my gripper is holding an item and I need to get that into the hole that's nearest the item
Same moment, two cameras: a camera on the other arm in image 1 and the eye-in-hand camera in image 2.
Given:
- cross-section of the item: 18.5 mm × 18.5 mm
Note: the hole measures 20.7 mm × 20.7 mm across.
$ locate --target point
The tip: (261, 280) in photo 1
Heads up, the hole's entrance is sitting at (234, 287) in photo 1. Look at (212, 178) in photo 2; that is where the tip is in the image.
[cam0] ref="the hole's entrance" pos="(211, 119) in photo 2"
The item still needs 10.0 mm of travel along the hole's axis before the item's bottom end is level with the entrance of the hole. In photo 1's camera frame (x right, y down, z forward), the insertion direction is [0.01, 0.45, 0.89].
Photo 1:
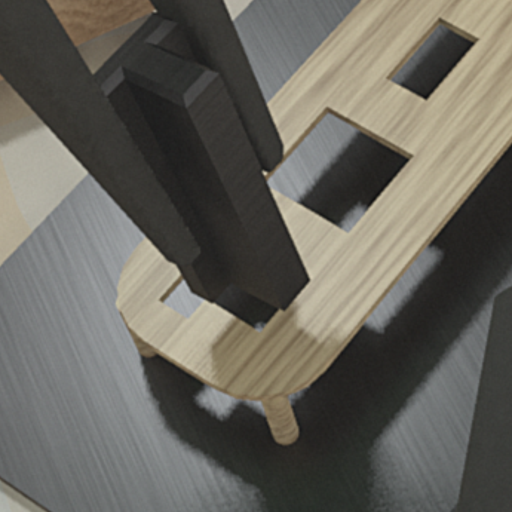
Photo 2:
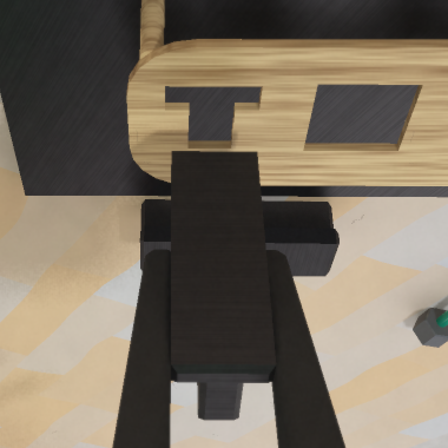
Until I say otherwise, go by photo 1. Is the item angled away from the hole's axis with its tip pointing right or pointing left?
Right
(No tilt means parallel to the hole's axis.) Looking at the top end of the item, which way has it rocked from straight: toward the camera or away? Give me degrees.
Away from the camera, 8°
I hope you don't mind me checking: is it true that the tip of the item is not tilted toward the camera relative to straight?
No
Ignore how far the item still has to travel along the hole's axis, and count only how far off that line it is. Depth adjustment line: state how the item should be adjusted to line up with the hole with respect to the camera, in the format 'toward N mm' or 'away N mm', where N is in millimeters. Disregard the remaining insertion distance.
away 7 mm
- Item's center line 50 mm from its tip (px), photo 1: (172, 98)
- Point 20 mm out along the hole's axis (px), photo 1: (214, 231)
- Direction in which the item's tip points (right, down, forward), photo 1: [0.15, 0.53, 0.84]
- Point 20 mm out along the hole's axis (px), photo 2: (213, 192)
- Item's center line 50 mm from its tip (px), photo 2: (219, 363)
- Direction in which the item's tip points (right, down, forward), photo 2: [0.01, -0.79, 0.62]
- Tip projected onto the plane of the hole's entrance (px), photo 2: (211, 143)
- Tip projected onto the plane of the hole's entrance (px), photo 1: (270, 306)
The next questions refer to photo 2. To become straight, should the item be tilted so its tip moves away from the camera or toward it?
It should be tilted so its tip moves toward the camera.
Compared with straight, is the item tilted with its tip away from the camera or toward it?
It's tilted with its tip away from the camera.
